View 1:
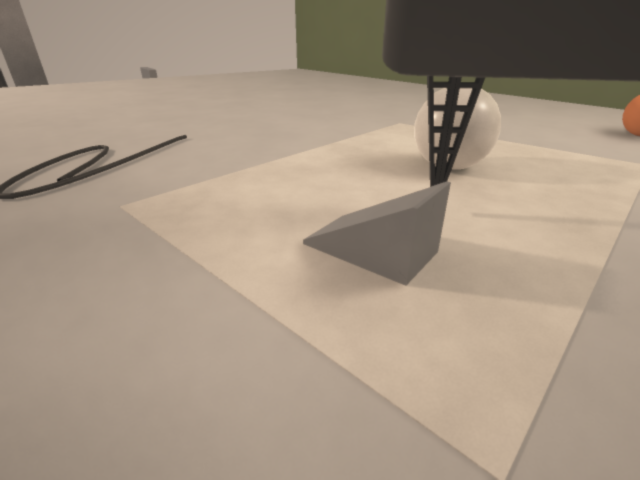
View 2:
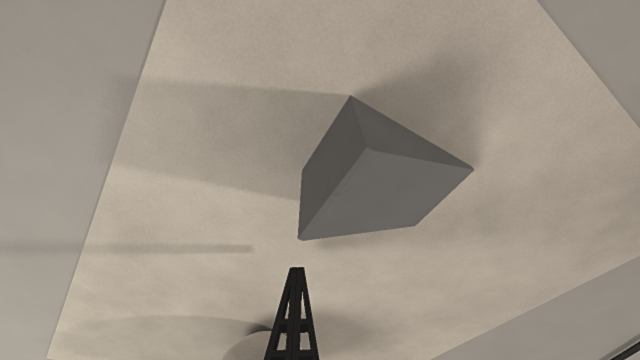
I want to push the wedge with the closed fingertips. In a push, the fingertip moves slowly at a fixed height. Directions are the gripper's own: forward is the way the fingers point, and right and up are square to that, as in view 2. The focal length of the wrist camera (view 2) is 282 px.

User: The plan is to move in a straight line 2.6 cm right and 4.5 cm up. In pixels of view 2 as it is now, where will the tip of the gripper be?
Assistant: (355, 201)

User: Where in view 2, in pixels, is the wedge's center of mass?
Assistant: (375, 177)

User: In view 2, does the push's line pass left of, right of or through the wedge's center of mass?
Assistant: Through it

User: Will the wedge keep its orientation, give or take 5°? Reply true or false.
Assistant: true

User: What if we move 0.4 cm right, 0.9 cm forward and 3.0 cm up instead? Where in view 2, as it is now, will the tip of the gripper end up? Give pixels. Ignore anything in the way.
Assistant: (303, 215)

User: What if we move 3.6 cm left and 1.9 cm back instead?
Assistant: (216, 307)
